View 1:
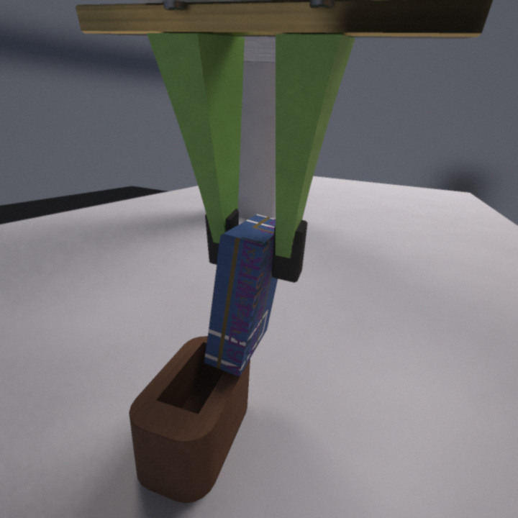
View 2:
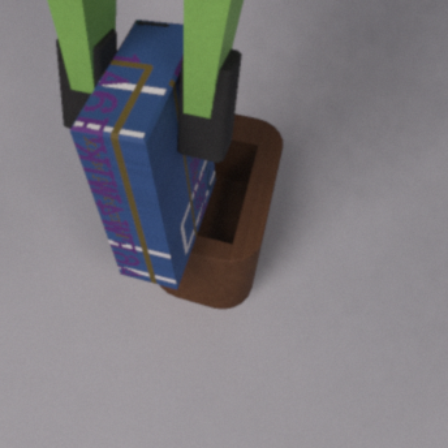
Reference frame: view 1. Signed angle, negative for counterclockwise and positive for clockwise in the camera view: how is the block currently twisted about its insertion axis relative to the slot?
2°

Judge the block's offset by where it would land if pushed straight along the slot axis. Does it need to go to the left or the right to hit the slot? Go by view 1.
left

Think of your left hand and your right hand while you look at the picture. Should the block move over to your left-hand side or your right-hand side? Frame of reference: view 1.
It should move over to the left-hand side.

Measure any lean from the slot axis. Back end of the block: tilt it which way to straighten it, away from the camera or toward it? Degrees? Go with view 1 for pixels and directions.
Away from the camera, 2°

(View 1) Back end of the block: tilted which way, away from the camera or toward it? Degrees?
Toward the camera, 2°

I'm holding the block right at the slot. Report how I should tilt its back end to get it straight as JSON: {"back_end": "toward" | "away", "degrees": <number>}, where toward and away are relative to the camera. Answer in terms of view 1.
{"back_end": "away", "degrees": 2}

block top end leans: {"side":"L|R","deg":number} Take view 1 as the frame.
{"side":"R","deg":6}

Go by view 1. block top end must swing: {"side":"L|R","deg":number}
{"side":"L","deg":6}

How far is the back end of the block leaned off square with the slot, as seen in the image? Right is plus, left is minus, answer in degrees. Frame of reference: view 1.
6°

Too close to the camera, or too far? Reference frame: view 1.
Too far.

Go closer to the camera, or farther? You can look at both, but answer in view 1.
Closer.

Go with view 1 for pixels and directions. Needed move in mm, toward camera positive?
13.0 mm
